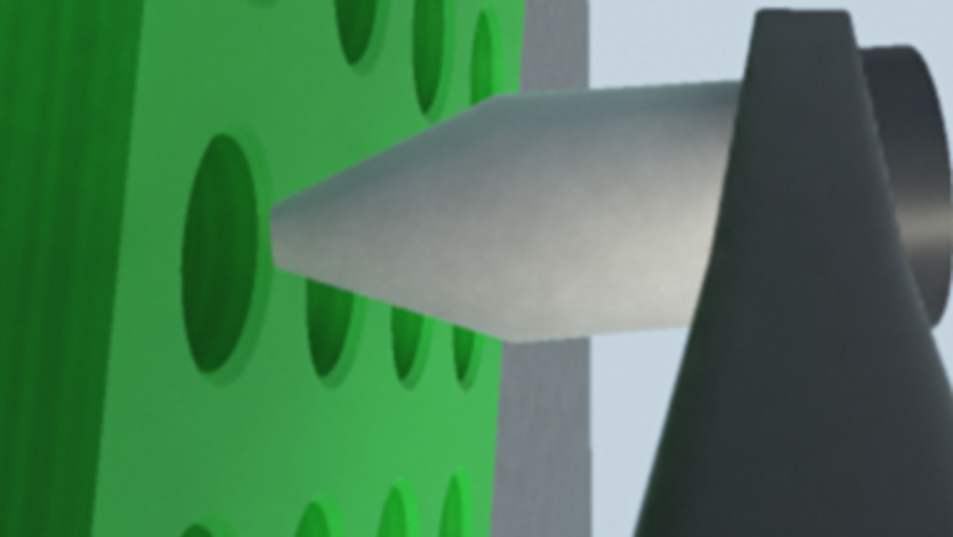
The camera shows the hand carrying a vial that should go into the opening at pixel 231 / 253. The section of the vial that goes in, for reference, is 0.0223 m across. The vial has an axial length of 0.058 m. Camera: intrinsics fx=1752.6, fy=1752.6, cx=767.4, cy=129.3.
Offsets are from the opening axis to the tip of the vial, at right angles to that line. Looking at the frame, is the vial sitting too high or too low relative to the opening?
Too high
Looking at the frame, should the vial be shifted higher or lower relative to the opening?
Lower
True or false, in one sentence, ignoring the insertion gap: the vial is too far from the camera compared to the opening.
False, it is not too far from the camera.
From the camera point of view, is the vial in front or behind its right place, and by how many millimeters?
In front, 14.1 mm
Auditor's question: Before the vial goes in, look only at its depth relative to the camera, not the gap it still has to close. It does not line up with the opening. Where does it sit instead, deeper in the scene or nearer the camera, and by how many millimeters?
Nearer the camera, 14.1 mm
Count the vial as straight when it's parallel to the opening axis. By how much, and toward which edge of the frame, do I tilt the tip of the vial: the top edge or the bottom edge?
7° toward the top edge
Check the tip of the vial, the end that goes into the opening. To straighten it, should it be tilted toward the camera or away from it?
Away from it
